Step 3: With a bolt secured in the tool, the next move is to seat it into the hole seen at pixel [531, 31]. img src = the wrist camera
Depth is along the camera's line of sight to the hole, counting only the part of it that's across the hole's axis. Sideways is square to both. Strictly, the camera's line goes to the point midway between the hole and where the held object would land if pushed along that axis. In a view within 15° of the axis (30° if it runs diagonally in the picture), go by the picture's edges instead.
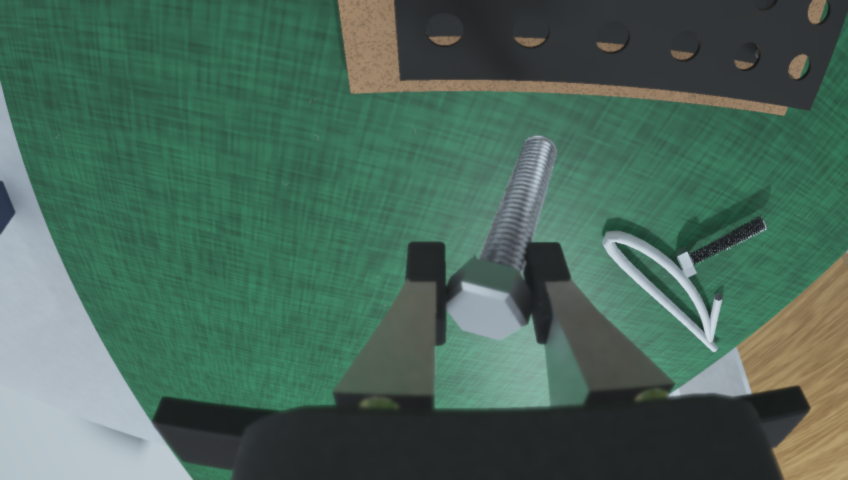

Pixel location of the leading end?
(539, 149)
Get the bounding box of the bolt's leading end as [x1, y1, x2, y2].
[523, 134, 556, 163]
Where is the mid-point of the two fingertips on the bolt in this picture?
(484, 255)
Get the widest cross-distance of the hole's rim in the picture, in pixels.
37 px
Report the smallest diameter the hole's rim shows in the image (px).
33 px
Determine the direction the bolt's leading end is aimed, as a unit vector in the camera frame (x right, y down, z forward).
[0.36, -0.69, 0.63]
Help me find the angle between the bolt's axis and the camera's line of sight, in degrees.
35°
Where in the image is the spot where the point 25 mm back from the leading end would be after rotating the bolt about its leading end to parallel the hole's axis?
(555, 211)
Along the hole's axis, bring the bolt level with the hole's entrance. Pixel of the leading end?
(528, 106)
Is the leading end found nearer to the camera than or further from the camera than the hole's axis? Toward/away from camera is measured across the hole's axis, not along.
Further
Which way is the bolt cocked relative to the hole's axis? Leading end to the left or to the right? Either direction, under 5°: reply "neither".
Right
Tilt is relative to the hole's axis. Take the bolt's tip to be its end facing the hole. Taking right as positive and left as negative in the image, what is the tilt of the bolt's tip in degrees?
18°
